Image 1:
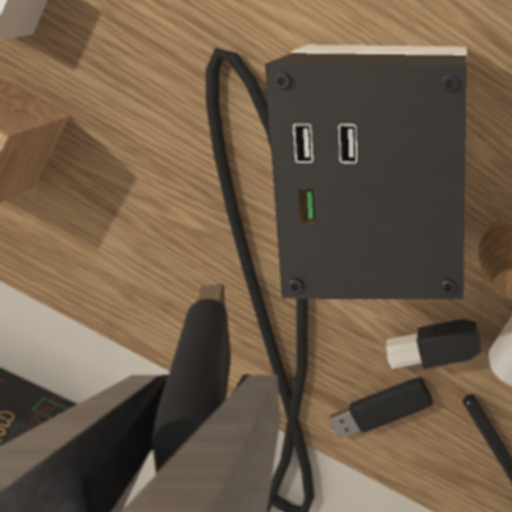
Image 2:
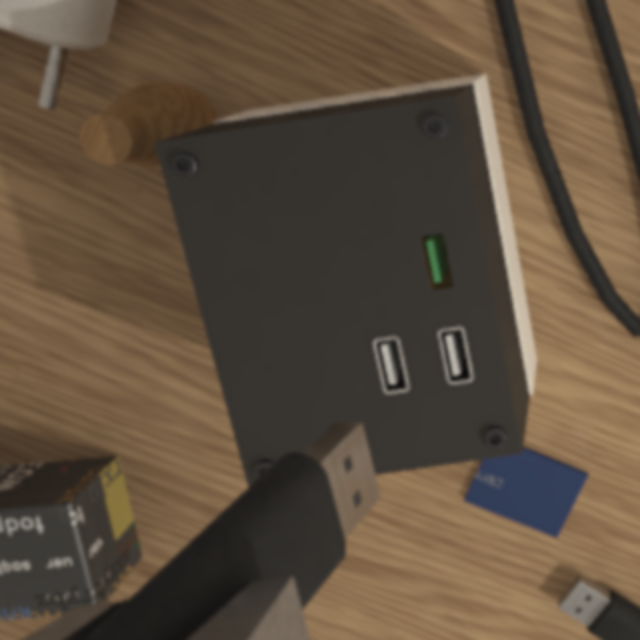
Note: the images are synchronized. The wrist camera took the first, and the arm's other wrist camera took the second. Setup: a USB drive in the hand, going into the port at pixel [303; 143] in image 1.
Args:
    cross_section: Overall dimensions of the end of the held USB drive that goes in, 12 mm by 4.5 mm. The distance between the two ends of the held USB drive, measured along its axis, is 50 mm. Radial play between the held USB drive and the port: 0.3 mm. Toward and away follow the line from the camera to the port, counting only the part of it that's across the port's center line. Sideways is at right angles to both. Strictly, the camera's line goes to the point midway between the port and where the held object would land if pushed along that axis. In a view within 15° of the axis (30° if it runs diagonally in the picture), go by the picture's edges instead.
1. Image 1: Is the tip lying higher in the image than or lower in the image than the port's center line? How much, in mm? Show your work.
Tip at (214, 310), port at (303, 143)
Gap along the axis ≈ 83.2 mm
Pushed straight in, it lands at (306, 189)
Its miss has a component of 45.9 px toward the bottom of the picture
Scale that way ≈ 2.84 px/mm
Offset = 45.9 / 2.84 = 16.2 mm
Final answer: lower, 16.2 mm
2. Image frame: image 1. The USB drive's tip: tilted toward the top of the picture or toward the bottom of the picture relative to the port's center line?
down
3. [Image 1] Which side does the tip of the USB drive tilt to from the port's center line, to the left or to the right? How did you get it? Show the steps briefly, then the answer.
Tip at (214, 310)
30 mm back along its center line: (199, 388)
If it were straight, that would be at (147, 399)
The difference has a component of 49.4 px to the right
At about 5.99 px/mm, that's 49.4 / 5.99 = 8.2 mm
Its rear end leans asin(8.2 / 30) = 16° that way, so its tip points to the left
Final answer: left
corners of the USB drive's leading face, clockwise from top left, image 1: (201, 285), (223, 283), (228, 334), (205, 337)
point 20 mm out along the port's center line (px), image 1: (287, 159)
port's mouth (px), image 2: (455, 355)
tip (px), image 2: (358, 459)
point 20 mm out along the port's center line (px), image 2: (443, 389)
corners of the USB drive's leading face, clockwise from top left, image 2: (333, 421), (362, 421), (381, 497), (353, 496)
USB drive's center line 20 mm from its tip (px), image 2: (278, 545)
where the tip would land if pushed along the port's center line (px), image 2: (441, 289)
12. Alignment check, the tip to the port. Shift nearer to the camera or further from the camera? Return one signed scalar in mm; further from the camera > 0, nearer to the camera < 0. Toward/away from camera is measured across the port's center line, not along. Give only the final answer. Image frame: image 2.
13.6
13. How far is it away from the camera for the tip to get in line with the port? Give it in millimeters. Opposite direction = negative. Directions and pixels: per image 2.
13.6
